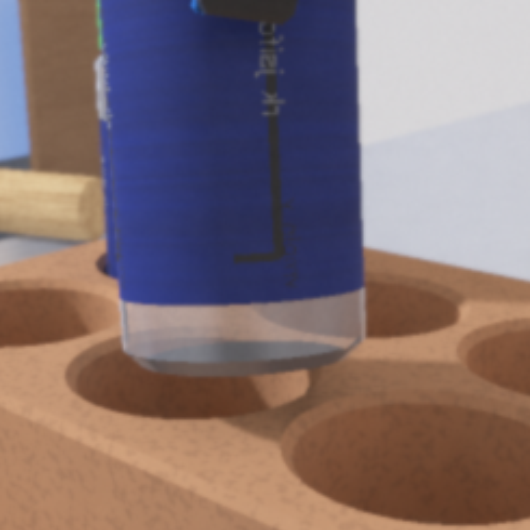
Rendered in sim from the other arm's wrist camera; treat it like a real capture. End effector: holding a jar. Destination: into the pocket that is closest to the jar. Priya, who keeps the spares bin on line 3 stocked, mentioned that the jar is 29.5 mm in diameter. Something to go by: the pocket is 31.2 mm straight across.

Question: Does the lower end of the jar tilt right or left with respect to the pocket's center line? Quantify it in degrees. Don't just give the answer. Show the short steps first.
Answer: Lower end at (244, 356)
30 mm back along its center line: (232, 105)
If it were straight, that would be at (243, 107)
The difference has a component of 9.6 px left
At about 8.7 px/mm, that's 9.6 / 8.7 = 1.1 mm
Its top leans asin(1.1 / 30) = 2° that way, so its lower end points right
So: Right, 2 deg

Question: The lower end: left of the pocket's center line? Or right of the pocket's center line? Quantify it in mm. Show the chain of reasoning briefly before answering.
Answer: Lower end at (244, 356), pocket at (193, 367)
Gap along the axis ≈ 5.1 mm
Pushed straight in, it lands at (245, 395)
Its miss has a component of 51.5 px right
Scale that way ≈ 7.78 px/mm
Offset = 51.5 / 7.78 = 6.6 mm
So: Right, 6.6 mm

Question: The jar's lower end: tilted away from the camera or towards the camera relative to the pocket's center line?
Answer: Towards

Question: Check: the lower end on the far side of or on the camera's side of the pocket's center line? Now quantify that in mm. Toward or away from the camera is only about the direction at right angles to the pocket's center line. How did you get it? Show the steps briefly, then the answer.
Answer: Lower end at (244, 356), pocket at (193, 367)
Gap along the axis ≈ 5.1 mm
Pushed straight in, it lands at (245, 395)
Its miss has a component of 28.4 px towards the camera
Scale that way ≈ 2.94 px/mm
Offset = 28.4 / 2.94 = 9.7 mm
So: Camera's side, 9.7 mm
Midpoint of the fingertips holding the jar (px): (207, 10)
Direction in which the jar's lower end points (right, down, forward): [0.05, 0.98, 0.18]
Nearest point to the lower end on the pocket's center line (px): (192, 331)
